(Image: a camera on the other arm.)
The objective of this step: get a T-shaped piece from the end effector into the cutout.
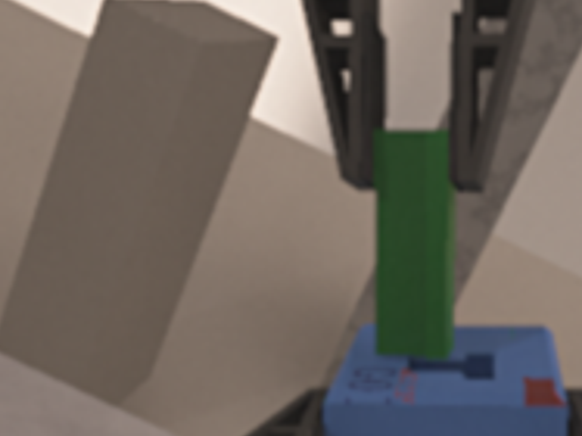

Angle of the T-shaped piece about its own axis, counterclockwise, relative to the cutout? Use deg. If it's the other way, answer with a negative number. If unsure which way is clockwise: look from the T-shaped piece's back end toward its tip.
-4

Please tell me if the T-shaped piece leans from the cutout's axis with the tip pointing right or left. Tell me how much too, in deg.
Left, 1°

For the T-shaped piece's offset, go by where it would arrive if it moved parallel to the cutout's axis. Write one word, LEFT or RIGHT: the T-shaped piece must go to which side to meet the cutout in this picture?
RIGHT

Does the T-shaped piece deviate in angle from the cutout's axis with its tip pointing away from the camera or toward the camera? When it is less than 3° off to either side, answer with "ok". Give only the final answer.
Toward

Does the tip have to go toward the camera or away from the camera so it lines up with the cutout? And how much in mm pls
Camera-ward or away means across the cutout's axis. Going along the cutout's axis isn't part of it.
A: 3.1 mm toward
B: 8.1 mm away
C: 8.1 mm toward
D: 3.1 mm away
A

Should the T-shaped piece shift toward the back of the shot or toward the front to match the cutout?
Toward the front
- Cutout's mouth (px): (452, 364)
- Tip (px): (414, 352)
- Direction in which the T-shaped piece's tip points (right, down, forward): [-0.01, 0.98, 0.19]
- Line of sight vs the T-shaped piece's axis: 80°
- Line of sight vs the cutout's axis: 73°
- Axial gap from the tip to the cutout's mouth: 0.7 mm
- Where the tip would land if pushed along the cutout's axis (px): (414, 358)
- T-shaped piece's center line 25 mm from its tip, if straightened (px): (412, 166)
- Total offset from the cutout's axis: 6.0 mm
